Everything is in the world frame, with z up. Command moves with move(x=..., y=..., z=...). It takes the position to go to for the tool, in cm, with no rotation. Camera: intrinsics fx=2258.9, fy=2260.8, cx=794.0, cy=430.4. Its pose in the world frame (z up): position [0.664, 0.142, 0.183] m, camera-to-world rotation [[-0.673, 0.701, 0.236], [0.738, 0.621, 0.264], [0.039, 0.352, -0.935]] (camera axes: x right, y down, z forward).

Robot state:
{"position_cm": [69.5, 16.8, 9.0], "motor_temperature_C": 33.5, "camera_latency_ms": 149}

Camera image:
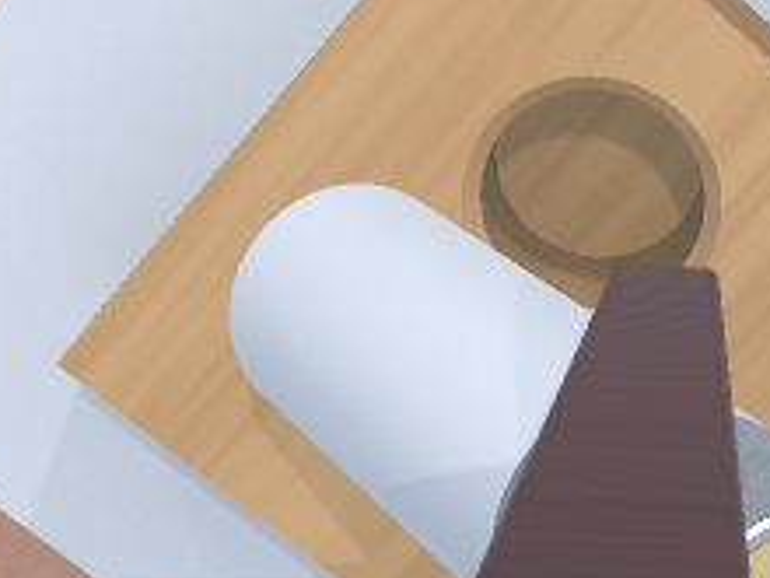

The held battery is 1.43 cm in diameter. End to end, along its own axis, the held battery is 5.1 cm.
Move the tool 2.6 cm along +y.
move(x=69.5, y=19.4, z=9.0)

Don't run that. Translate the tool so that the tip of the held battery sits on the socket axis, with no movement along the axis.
move(x=68.6, y=17.8, z=9.0)
